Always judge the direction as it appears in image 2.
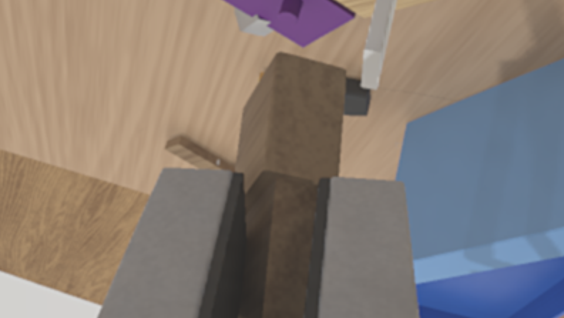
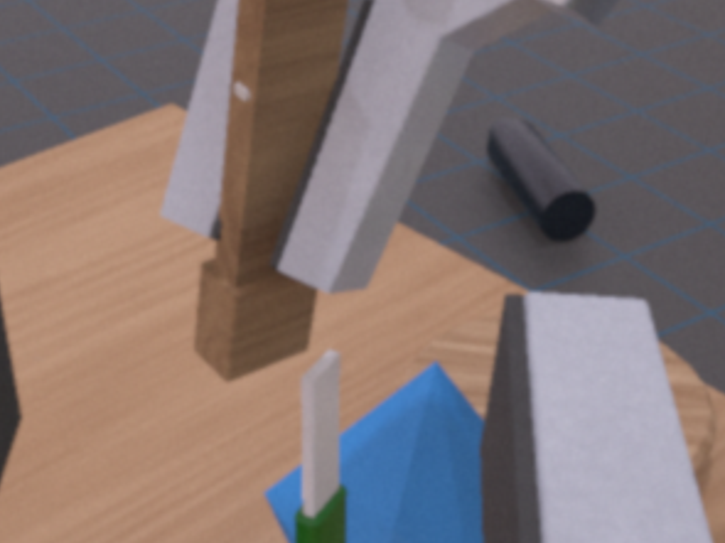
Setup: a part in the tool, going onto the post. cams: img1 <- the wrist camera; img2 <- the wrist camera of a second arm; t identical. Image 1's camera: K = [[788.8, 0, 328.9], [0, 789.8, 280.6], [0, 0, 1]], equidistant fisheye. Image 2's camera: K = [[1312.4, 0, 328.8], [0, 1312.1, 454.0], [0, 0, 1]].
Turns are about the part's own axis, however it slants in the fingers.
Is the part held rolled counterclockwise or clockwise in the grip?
Clockwise
